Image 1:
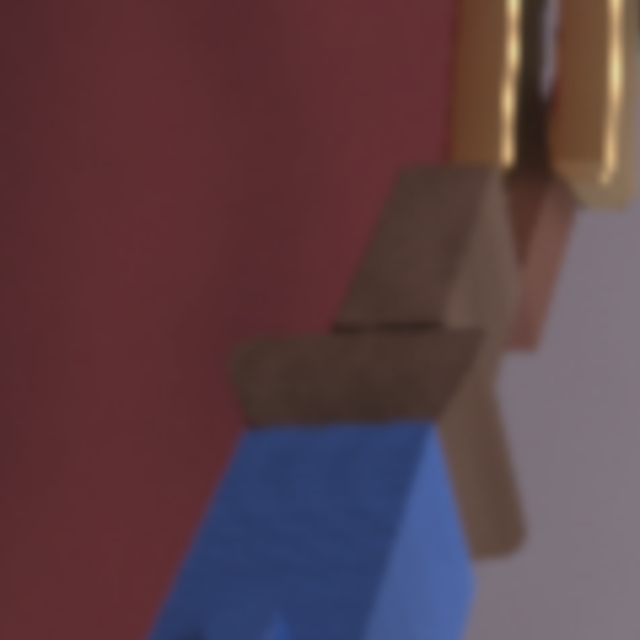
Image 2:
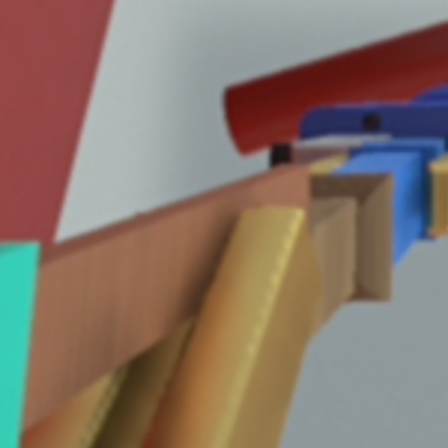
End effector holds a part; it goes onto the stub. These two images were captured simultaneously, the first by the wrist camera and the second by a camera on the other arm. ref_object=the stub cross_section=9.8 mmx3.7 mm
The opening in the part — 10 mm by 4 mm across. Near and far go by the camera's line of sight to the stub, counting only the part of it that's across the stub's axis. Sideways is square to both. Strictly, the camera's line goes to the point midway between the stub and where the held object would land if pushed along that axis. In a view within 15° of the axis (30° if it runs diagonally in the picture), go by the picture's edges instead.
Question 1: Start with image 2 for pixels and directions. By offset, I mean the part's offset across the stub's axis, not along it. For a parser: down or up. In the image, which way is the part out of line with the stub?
down
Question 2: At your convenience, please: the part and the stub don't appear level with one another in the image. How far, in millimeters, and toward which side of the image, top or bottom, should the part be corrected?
Toward the top, 11 mm
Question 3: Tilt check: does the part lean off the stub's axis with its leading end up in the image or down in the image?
down
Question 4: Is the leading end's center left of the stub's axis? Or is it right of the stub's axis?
left
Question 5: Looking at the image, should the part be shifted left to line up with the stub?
No
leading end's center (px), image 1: (463, 229)
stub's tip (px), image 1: (509, 313)
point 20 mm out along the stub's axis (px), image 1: (462, 461)
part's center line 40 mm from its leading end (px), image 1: (340, 583)
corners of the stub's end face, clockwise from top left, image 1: (481, 272), (522, 270), (537, 352), (497, 353)
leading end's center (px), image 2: (277, 287)
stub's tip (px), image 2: (294, 202)
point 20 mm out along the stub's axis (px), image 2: (336, 181)
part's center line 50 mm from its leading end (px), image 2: (373, 208)
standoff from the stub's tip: 2 mm
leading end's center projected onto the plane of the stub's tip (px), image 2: (273, 291)
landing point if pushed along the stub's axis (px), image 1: (467, 218)
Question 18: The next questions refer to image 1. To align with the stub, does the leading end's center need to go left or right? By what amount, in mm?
right, 6 mm
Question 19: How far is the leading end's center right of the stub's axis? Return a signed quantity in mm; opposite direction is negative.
-6
